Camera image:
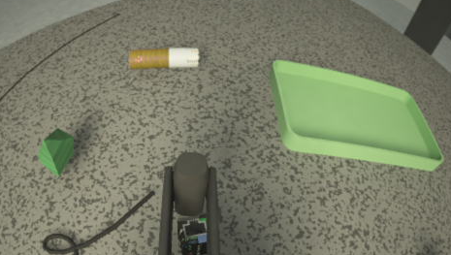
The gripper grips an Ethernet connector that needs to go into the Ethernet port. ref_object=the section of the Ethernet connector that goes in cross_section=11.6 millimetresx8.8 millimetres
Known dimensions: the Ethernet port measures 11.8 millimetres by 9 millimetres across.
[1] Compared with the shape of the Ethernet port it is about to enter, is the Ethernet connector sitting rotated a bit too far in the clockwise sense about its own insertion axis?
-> Yes
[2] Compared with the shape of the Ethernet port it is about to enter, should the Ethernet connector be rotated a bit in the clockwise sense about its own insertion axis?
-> No
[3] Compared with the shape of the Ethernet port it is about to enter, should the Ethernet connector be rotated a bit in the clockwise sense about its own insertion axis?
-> No
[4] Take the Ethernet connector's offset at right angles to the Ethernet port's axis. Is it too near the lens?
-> No
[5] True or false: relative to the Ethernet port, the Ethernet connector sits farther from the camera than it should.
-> True
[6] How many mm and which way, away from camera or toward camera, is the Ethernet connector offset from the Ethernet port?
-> 1.7 mm away from the camera.
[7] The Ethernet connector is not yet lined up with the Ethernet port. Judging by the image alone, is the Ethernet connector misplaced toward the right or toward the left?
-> Toward the left
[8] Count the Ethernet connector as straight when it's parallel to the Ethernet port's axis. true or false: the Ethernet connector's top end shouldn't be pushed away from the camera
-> false
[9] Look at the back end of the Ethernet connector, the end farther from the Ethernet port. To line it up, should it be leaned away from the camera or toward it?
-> Away
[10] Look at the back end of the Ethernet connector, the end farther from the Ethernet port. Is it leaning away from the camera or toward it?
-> Toward it
